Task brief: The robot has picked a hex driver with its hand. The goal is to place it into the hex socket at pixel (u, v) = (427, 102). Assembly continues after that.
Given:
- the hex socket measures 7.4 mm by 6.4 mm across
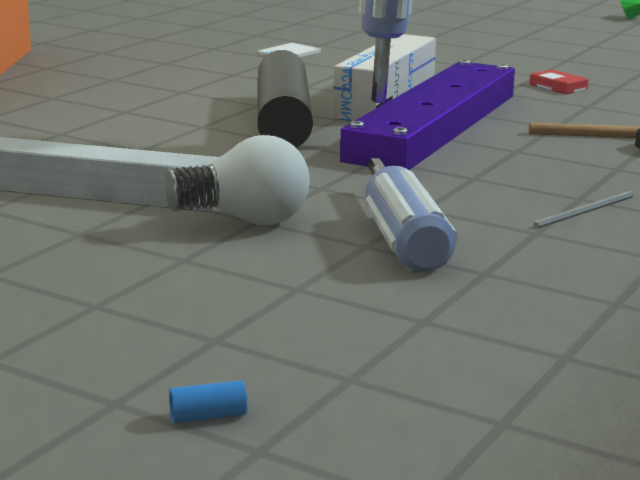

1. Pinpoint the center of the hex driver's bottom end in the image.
(378, 101)

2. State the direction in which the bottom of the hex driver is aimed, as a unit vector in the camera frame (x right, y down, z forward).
[-0.05, 0.93, 0.37]

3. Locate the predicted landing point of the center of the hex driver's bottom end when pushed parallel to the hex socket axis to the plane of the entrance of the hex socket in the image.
(378, 112)

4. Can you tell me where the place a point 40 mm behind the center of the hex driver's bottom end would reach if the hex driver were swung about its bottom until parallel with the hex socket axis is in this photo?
(381, 16)

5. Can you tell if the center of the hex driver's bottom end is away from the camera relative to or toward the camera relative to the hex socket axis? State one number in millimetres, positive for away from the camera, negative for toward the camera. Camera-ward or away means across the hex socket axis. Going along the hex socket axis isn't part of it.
-19.8

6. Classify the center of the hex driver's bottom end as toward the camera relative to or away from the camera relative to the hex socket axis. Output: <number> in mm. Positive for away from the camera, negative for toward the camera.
-19.8

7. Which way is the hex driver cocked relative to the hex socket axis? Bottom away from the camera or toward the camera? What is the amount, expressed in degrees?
Away, 1°

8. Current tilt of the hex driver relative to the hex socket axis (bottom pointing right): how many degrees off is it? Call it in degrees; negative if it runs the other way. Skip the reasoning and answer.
-2

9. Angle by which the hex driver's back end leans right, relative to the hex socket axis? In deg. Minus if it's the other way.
2

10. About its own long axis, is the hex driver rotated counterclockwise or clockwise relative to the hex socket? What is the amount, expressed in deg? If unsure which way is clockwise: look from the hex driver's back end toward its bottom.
Hard to tell from this view: somewhere between 17° clockwise and 14° counterclockwise. I'd look again from closer, or from another side.

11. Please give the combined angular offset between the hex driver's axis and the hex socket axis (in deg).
2°
